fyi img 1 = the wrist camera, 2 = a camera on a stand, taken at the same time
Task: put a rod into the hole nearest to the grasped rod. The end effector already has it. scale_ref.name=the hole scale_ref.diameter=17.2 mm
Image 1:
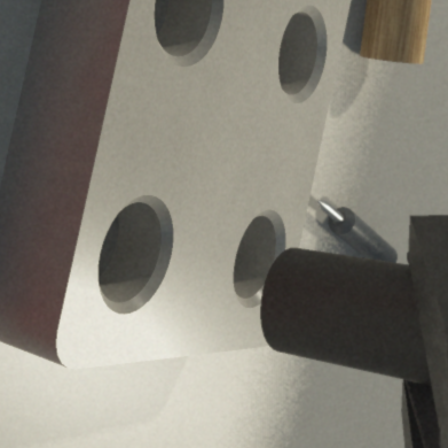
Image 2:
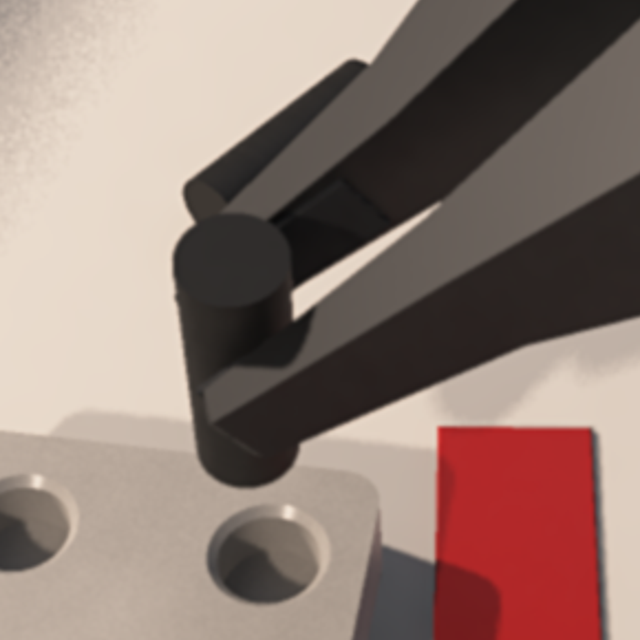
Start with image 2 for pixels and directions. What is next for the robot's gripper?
Swing the rod's back end 6.2° farther from the camera, pivoting on its tip. Shift the rod 1 mm right and 1 mm closer to the camera. Then slide it straight in.
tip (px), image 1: (288, 299)
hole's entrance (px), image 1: (137, 254)
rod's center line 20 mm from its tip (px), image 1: (407, 321)
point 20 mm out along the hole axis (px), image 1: (237, 284)
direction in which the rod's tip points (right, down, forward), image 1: [-0.83, -0.05, 0.55]
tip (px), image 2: (248, 443)
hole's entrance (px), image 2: (268, 554)
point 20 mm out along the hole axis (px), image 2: (259, 480)
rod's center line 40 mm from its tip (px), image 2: (233, 288)
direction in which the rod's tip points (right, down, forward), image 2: [-0.01, 0.60, 0.80]
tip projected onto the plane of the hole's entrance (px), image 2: (261, 552)
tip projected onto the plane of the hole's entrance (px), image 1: (141, 256)

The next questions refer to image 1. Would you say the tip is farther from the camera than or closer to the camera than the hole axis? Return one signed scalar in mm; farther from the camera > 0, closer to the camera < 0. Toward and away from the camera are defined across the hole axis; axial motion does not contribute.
1
